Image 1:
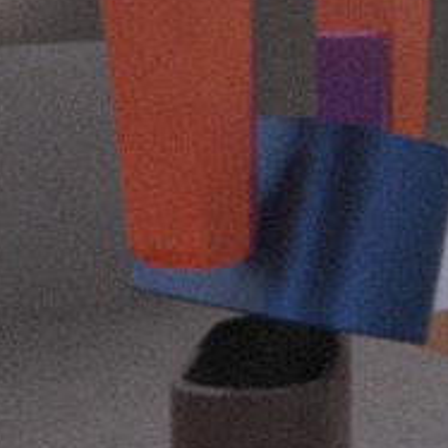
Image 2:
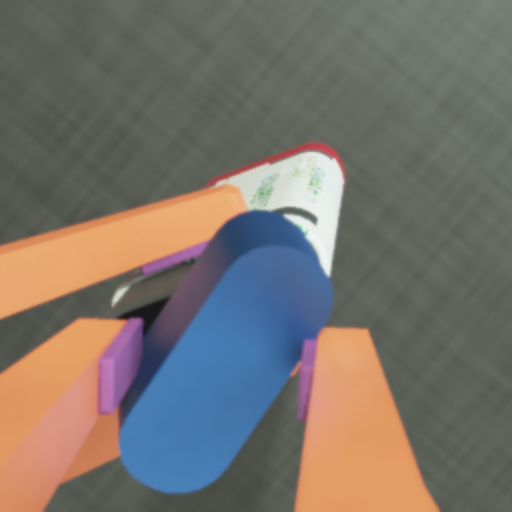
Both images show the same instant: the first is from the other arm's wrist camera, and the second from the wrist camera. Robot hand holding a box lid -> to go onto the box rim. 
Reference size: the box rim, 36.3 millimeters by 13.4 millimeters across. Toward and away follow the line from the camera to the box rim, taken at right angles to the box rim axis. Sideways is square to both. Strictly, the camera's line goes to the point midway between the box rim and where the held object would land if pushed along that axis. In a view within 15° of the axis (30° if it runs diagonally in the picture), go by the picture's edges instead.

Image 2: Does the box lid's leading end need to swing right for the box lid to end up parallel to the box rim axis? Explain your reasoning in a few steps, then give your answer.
Leading end at (215, 322)
10 mm back along its center line: (222, 349)
If it were straight, that would be at (205, 343)
The difference has a component of 17.7 px right
At about 6.98 px/mm, that's 17.7 / 6.98 = 2.5 mm
Its back end leans asin(2.5 / 10) = 14° that way, so its leading end points left
Answer: yes

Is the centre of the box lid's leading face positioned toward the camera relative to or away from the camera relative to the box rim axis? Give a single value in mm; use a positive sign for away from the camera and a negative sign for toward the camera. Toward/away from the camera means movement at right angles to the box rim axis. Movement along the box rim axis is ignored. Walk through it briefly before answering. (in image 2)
Image 2: leading end at (215, 322), box rim at (203, 323)
Image 1: leading end at (268, 315), box rim at (267, 349)
Let g be the gap along the axis, d the offset away from image 2's camera, and s the offset to the right in image 2
s ≈ 1.5 mm
In image 2 it looks -0.9 mm out along the axis: 0.33 g + 0.94 d - 0.01 s = -0.9
In image 1 it looks 3.1 mm out along the axis: 0.98 g - 0.16 d + 0.12 s = 3.1
Solving: g = 2.7 mm, d = -1.9 mm
Answer: -1.9

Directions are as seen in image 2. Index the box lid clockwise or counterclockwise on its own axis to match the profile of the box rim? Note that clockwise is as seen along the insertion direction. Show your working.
Across its leading end, its midline runs from (144, 426) to (287, 217)
Matched to the box rim, that would run from (94, 375) to (332, 271)
So it's rolled about 35° counterclockwise
Answer: clockwise

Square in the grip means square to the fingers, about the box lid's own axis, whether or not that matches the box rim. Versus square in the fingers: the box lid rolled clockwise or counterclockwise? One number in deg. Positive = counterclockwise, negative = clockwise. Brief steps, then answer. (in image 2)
Across its leading end, its midline runs from (144, 426) to (287, 217)
Square in the fingers, that would run from (213, 439) to (217, 199)
So it's rolled about 33° clockwise
Answer: -33

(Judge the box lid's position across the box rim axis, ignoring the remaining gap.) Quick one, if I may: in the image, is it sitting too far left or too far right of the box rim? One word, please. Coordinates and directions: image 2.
right

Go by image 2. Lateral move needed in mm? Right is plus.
-1.5 mm
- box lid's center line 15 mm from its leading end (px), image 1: (298, 156)
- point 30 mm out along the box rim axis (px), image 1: (263, 18)
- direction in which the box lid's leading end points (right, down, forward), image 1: [-0.17, 0.98, -0.08]
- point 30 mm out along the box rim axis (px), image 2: (166, 395)
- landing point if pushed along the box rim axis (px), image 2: (217, 317)
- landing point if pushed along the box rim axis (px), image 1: (269, 343)

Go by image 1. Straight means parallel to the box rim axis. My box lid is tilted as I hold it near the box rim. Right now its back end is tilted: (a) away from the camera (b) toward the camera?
a

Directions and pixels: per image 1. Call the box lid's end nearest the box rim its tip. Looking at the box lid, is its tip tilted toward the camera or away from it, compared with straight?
toward
